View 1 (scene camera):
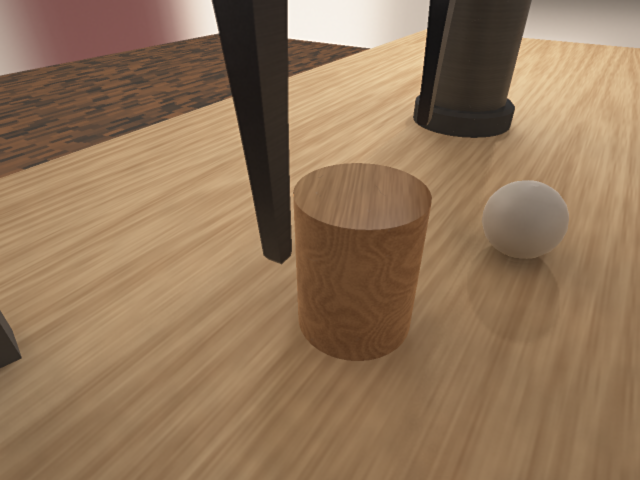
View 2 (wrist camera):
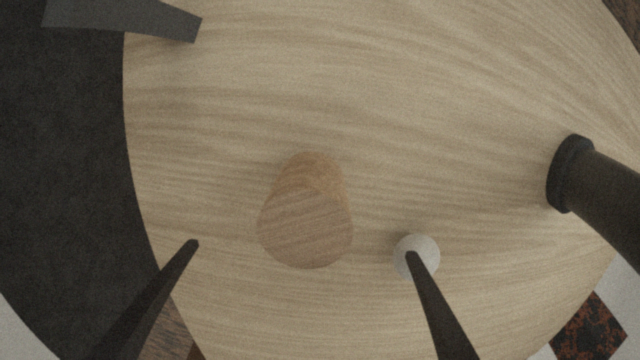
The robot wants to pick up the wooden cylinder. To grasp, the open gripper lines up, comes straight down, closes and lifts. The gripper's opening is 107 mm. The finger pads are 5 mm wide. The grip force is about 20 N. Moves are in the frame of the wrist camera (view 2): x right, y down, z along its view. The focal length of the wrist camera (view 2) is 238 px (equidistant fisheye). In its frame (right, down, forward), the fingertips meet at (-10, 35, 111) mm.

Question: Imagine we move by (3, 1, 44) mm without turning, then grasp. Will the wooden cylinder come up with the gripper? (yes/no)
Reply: no

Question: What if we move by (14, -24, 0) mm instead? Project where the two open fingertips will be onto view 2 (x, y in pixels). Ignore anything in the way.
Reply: (219, 197) and (432, 205)

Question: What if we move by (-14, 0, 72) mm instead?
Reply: (225, 220) and (357, 227)

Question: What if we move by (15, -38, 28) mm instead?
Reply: (240, 172) and (414, 178)

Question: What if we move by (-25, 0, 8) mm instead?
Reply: (170, 235) and (354, 251)
